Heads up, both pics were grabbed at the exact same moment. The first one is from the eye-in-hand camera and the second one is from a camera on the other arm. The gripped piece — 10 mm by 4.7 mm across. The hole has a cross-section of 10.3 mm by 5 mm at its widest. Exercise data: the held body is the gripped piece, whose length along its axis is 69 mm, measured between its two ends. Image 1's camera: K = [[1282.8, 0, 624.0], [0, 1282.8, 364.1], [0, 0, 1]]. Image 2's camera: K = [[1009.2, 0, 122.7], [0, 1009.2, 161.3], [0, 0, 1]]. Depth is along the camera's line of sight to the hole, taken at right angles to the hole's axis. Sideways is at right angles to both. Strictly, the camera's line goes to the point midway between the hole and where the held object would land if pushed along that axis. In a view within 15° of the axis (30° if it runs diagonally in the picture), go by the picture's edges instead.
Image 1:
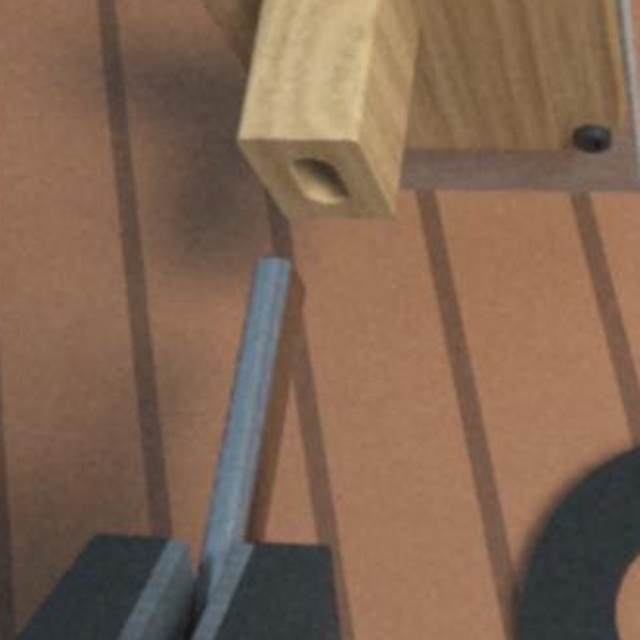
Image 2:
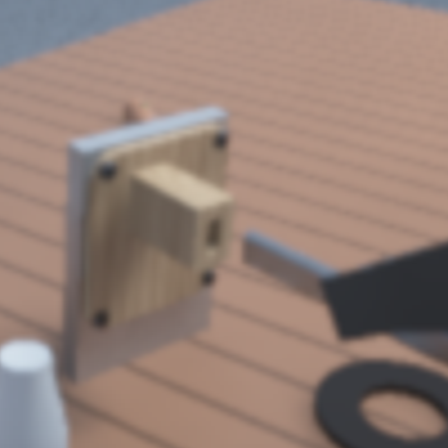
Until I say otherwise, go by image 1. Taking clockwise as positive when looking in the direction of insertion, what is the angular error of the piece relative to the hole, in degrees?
4°
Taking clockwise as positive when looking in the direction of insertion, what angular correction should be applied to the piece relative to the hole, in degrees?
-4°
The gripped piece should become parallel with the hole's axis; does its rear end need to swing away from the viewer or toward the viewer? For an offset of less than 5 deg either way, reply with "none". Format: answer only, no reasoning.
none
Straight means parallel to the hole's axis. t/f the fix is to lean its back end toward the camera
false
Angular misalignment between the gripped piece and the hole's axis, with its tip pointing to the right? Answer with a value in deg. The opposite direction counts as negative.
1
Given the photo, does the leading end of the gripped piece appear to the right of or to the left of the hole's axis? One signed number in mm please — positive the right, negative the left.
-3
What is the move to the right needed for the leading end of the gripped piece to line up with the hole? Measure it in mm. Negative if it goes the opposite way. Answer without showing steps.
3
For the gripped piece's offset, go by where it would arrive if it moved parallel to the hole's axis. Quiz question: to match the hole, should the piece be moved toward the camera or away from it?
Away from it
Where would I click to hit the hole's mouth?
(319, 181)
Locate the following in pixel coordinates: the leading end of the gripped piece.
(281, 272)
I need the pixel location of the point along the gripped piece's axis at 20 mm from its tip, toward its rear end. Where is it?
(253, 431)
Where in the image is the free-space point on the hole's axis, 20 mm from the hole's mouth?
(296, 330)
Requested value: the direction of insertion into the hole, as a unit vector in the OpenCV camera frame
[0.05, -0.93, 0.36]
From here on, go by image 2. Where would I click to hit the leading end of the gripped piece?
(246, 245)
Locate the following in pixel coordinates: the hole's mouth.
(214, 234)
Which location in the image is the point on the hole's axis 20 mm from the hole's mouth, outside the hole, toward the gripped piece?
(265, 263)
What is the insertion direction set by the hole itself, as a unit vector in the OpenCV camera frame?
[-0.63, -0.33, 0.71]
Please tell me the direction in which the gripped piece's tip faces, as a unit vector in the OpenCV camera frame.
[-0.63, -0.30, 0.72]
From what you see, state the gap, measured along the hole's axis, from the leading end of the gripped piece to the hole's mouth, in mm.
14
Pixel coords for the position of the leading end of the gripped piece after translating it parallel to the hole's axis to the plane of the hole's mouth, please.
(211, 226)
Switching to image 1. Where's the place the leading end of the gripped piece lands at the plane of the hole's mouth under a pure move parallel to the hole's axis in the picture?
(298, 168)
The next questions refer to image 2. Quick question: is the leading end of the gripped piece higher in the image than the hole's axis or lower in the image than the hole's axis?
higher
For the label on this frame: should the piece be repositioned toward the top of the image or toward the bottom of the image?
Bottom
